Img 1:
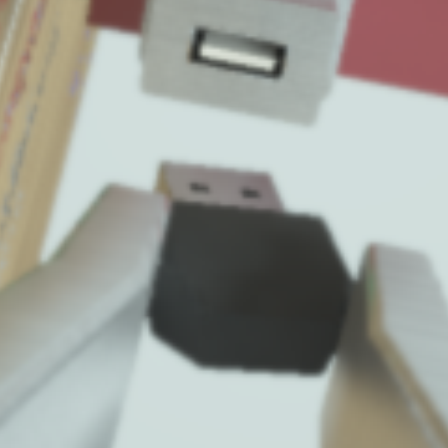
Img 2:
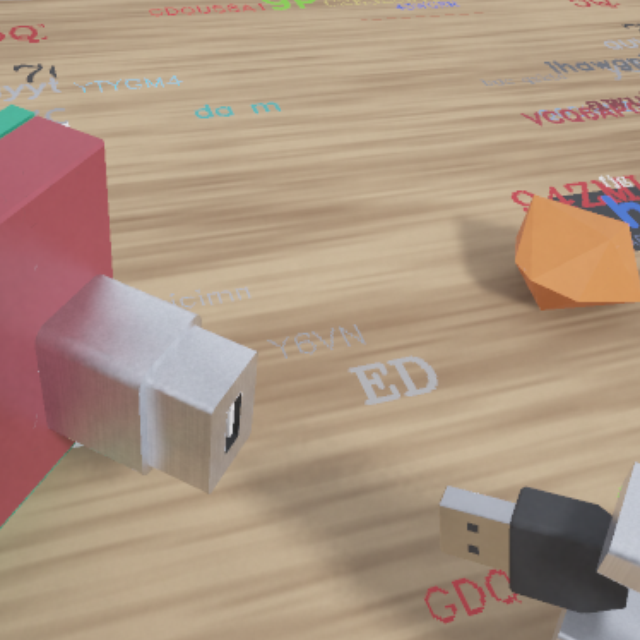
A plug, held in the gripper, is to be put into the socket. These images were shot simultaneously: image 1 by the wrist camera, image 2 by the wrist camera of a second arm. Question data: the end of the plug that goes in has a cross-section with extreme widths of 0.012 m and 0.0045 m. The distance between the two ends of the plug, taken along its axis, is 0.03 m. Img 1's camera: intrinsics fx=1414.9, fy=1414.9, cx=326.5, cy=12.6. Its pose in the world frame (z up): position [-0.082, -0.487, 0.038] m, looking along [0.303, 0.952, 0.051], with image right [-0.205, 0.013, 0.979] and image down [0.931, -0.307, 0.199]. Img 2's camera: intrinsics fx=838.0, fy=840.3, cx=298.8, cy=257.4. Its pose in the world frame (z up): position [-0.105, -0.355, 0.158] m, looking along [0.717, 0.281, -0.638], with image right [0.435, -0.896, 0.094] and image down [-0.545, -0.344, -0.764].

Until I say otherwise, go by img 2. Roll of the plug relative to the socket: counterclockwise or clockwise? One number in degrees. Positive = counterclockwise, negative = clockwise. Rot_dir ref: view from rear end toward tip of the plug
-2
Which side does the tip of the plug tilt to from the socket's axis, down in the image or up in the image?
down
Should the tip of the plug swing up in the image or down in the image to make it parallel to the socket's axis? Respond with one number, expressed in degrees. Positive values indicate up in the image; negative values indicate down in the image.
9
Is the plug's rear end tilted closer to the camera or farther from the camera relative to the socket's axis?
closer
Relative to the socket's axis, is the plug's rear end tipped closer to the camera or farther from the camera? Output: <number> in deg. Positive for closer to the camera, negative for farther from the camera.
12
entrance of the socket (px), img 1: (238, 53)
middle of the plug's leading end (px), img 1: (211, 184)
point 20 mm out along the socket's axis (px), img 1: (225, 110)
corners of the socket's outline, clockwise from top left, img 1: (194, 25), (289, 45), (281, 80), (187, 62)
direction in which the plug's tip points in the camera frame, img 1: [-0.23, -0.35, 0.91]
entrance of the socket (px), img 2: (233, 423)
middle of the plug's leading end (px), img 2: (443, 518)
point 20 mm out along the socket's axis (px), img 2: (333, 469)
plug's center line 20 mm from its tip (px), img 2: (565, 553)
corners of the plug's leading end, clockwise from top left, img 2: (446, 484), (448, 532), (440, 552), (438, 504)
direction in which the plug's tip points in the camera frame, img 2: [-0.89, -0.14, 0.43]
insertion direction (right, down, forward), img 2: [-0.90, -0.34, 0.28]
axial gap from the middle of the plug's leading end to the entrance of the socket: 40 mm
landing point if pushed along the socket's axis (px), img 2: (233, 423)
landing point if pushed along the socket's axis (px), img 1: (239, 53)
